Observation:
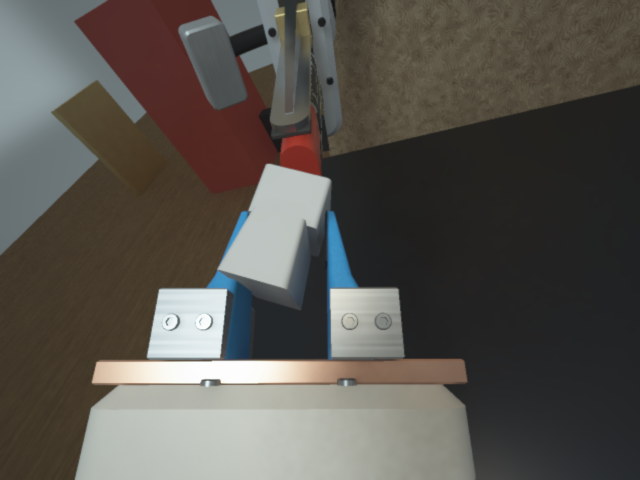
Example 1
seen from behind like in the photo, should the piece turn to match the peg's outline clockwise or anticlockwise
anticlockwise

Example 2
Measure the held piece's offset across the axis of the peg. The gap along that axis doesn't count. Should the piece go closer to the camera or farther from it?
Closer

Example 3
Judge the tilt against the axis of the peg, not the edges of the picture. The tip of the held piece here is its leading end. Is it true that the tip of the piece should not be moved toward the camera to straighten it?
Yes

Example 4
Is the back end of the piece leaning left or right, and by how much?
Left, 16°

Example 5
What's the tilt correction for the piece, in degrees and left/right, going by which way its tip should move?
16° left
